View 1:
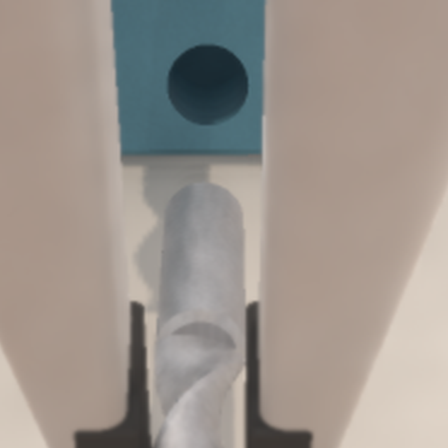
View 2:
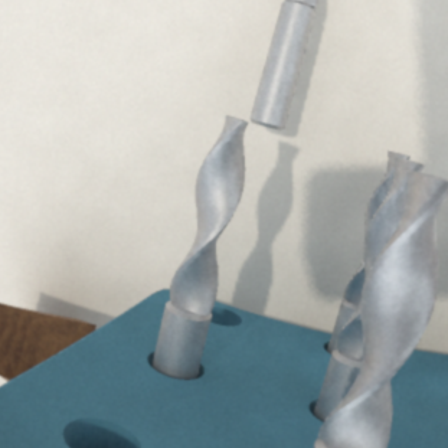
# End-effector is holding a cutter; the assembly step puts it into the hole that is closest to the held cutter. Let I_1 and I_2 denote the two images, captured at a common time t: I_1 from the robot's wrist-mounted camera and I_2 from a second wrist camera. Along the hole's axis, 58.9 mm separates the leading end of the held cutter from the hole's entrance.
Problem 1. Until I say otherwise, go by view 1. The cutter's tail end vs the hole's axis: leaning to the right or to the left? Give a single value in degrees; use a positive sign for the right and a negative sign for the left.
0

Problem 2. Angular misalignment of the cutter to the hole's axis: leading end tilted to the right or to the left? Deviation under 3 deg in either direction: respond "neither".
neither

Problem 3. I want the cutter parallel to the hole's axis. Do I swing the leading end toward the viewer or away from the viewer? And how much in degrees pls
Away, 2 deg

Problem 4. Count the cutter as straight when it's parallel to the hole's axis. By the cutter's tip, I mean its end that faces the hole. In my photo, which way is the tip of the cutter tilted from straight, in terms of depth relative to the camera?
Toward the camera

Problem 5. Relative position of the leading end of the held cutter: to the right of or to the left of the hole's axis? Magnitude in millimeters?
Left, 0.1 mm

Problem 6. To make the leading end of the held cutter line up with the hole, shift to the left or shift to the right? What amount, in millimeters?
Right, 0.1 mm

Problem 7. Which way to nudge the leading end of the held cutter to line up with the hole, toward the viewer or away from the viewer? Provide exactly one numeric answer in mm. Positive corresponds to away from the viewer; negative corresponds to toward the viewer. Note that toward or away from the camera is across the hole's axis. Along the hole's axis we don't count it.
2.2

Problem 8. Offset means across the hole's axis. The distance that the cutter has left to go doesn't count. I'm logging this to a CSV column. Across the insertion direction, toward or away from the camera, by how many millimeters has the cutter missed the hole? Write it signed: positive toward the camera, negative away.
2.2
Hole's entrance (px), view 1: (207, 85)
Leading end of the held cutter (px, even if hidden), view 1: (204, 216)
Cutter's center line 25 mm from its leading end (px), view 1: (201, 307)
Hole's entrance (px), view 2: (219, 315)
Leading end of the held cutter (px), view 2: (266, 126)
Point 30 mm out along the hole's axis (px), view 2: (243, 223)
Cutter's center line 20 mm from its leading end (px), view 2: (285, 58)
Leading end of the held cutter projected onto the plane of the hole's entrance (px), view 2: (217, 318)
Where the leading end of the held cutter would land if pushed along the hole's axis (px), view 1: (207, 71)

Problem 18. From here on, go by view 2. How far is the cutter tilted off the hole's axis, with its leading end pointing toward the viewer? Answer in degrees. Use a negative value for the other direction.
2
